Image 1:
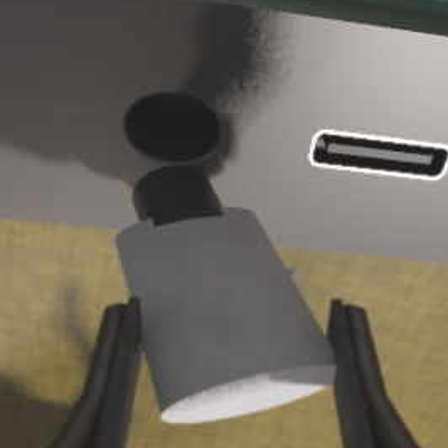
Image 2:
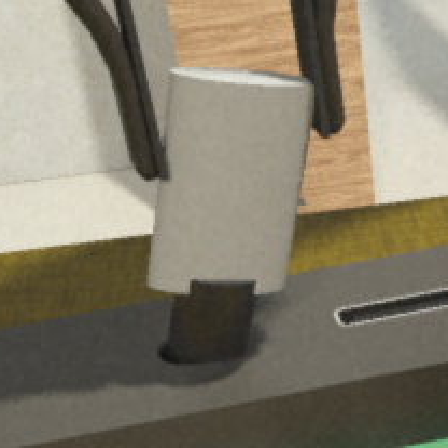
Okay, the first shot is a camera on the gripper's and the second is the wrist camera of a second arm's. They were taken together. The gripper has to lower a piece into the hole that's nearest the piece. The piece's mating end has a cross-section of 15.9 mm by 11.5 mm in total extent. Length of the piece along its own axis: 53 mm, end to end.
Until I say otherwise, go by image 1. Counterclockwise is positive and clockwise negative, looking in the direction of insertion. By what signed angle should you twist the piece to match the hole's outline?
-7°

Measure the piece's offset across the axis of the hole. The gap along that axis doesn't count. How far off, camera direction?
10.2 mm too far from the camera.

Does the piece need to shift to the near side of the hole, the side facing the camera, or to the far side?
near

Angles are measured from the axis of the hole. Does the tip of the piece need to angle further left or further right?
Further right
